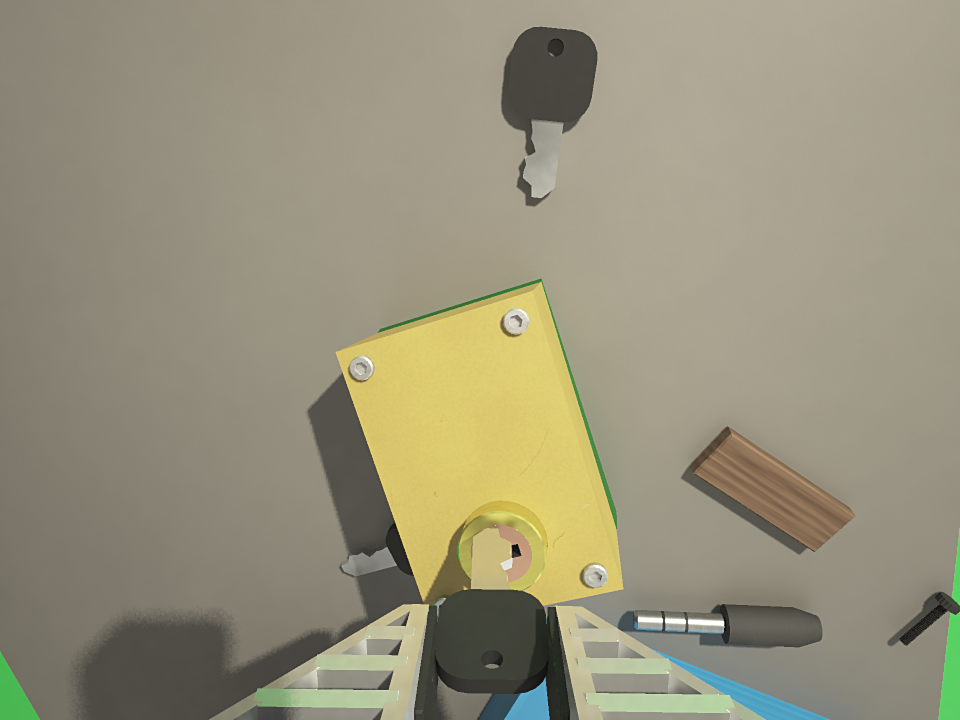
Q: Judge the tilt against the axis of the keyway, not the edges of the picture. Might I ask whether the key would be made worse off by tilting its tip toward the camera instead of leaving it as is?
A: Yes
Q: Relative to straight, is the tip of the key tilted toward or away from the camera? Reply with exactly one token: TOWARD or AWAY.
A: TOWARD
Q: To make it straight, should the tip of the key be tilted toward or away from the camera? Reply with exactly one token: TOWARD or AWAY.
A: AWAY
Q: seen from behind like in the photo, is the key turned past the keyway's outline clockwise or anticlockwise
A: clockwise
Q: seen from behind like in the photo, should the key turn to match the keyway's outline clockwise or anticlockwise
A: anticlockwise
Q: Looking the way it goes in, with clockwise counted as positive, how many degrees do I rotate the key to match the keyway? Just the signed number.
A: -19
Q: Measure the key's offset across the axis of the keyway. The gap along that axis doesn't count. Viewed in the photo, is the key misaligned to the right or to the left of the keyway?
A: Left
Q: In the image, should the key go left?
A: No
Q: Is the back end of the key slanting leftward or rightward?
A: It slants rightward.
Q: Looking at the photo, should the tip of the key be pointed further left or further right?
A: It should be pointed further right.
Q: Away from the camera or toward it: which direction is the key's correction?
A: Away from the camera.
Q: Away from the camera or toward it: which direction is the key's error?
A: Toward the camera.
